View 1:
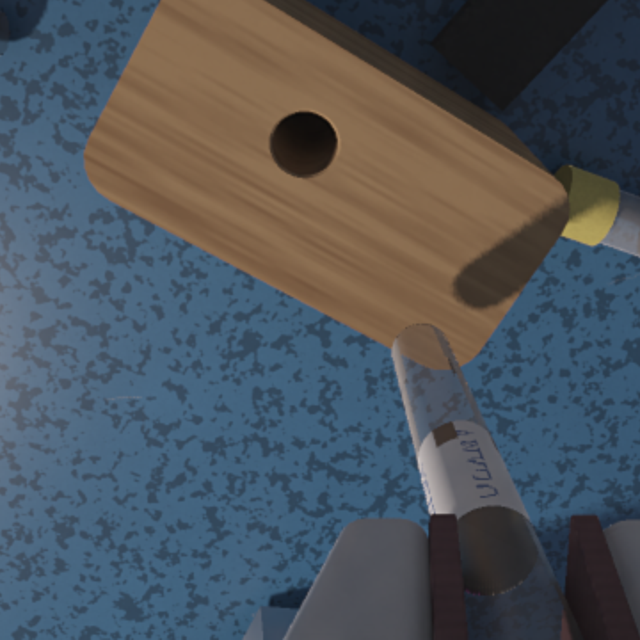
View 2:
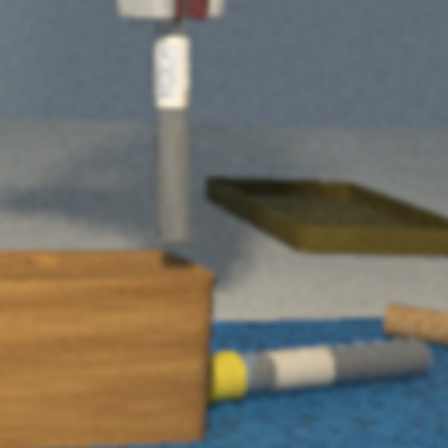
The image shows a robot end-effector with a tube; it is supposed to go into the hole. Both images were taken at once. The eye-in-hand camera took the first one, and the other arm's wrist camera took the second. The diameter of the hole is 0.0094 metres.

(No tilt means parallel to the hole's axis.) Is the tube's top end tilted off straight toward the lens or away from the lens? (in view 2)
Away from the lens, 6 degrees.
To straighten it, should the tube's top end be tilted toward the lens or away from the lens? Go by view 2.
Toward the lens, 6 degrees.
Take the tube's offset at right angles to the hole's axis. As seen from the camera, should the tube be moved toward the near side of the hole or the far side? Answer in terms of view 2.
far
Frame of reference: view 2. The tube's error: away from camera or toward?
Toward the camera.
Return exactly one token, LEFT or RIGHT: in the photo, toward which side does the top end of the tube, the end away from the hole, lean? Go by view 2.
LEFT
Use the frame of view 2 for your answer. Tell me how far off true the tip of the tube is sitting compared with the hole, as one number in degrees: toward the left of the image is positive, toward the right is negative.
-5°
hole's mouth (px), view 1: (304, 144)
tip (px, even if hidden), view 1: (420, 348)
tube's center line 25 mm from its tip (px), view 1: (445, 423)
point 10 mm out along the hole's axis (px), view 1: (301, 161)
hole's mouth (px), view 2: (43, 261)
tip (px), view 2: (175, 242)
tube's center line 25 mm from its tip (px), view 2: (173, 141)
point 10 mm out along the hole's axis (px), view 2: (46, 221)
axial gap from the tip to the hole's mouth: 8 mm
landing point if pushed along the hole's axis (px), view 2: (173, 274)
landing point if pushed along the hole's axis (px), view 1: (415, 325)
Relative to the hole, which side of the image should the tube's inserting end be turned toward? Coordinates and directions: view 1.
Right
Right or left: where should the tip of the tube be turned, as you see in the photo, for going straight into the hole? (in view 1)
right
